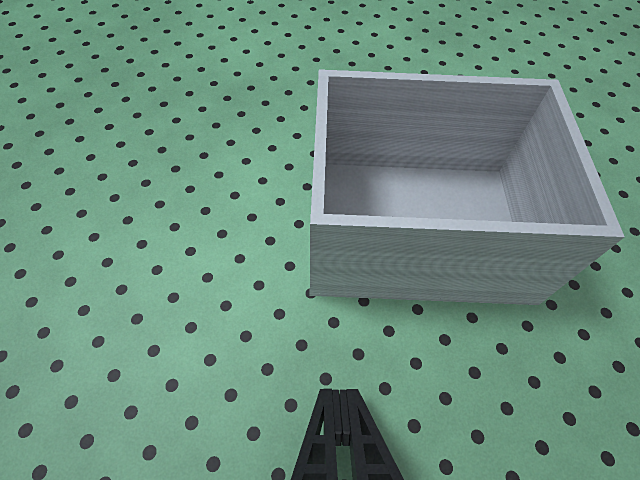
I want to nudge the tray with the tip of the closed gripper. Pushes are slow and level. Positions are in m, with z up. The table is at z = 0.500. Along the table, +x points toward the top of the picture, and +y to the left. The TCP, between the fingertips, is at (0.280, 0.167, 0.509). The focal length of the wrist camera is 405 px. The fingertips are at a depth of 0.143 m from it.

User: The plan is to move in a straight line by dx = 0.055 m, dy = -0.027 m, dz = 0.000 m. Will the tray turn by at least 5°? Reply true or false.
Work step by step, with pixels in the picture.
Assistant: The push goes from (338, 395) to (399, 259).
In the picture, it goes mostly up.
The center of mass is at (428, 197). Projected to the push's height, it's at (420, 216).
The push's line passes through the center of mass.
Pushing up, through the center of mass, slides it with almost no turn.
Answer: false

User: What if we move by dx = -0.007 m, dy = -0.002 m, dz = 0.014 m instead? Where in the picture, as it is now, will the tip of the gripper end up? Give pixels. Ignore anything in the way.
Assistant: (347, 409)

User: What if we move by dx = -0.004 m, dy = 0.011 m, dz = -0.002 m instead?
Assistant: (307, 408)
